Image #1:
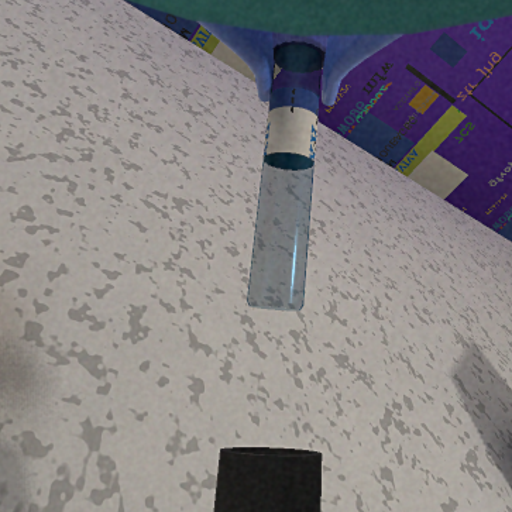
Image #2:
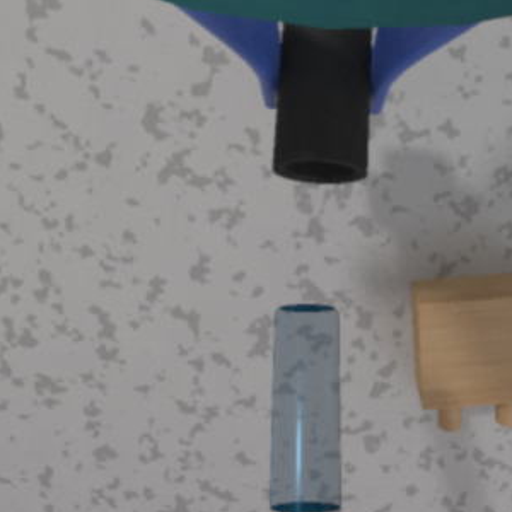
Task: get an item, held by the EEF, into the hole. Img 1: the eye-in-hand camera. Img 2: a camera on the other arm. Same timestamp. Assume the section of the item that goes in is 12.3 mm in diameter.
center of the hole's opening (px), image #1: (271, 451)
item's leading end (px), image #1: (274, 308)
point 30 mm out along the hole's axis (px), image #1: (281, 286)
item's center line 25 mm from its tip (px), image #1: (285, 196)
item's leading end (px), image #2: (306, 308)
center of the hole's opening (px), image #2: (319, 172)
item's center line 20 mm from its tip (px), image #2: (306, 421)
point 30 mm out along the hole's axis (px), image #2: (311, 330)
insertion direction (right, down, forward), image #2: [0.05, -0.97, 0.24]
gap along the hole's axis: 26.0 mm
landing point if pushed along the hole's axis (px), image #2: (314, 176)
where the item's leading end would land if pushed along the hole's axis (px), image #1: (265, 449)
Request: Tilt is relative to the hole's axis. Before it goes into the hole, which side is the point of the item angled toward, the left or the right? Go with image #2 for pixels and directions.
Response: It's angled toward the left.
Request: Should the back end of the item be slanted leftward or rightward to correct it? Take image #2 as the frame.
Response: It should be slanted leftward.
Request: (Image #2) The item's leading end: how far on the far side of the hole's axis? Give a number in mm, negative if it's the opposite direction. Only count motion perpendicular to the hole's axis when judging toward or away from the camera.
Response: 3.0
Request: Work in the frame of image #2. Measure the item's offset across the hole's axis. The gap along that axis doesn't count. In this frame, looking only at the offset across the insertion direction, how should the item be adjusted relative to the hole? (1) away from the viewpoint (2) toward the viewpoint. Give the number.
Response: 2
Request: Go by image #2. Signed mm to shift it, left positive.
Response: -1.1 mm
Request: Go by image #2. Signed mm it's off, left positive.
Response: 1.1 mm
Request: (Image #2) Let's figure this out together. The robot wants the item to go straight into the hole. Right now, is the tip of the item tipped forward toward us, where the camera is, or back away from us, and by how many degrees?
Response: Back away from us, 6 degrees.
